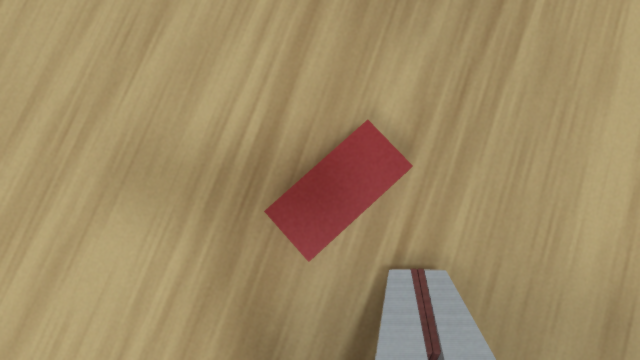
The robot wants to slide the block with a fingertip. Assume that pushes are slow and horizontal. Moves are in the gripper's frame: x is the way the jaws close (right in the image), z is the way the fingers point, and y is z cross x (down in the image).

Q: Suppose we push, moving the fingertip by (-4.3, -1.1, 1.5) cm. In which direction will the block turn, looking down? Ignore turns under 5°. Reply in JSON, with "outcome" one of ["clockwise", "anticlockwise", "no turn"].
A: {"outcome": "clockwise"}
